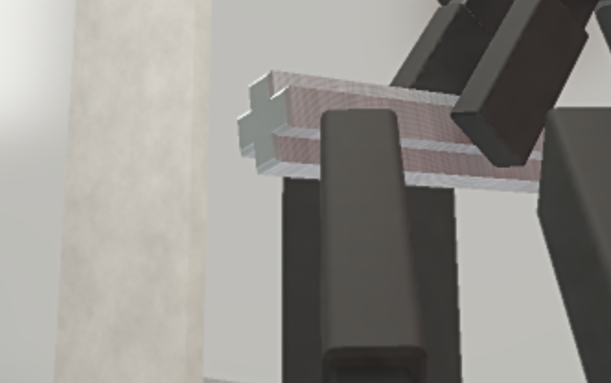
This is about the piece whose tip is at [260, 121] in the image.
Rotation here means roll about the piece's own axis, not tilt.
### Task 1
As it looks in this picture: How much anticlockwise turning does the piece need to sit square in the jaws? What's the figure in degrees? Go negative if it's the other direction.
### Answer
-17
